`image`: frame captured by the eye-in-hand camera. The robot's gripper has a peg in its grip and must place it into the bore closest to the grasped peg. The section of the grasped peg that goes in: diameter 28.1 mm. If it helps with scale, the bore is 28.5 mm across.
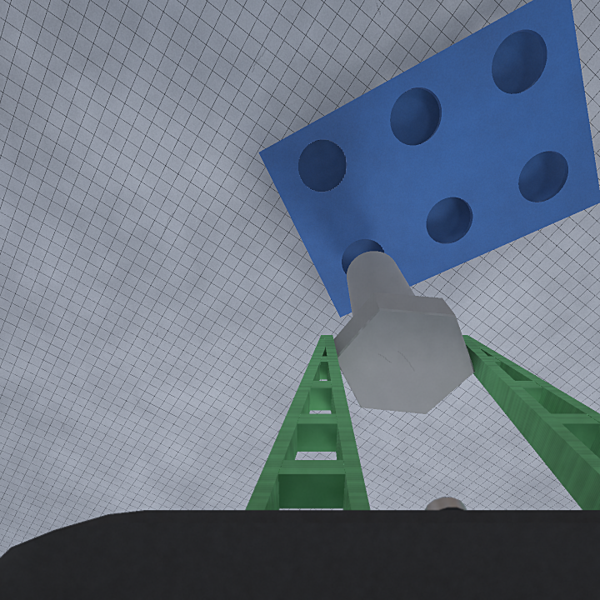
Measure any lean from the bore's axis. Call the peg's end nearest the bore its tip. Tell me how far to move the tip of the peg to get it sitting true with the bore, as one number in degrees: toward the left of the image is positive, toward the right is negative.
4.2°

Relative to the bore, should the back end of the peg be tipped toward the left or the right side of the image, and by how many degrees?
Toward the right side, 4.2 degrees

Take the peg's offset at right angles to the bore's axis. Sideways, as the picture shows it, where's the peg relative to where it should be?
Too far left

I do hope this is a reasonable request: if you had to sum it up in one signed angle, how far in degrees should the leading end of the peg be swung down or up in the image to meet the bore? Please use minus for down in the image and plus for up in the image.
-3.3°
